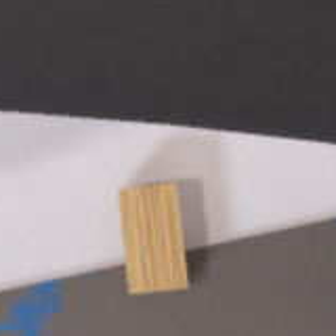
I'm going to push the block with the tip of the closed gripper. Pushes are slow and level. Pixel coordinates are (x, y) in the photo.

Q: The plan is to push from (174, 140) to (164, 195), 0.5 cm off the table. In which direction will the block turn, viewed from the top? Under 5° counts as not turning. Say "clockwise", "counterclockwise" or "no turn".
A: no turn
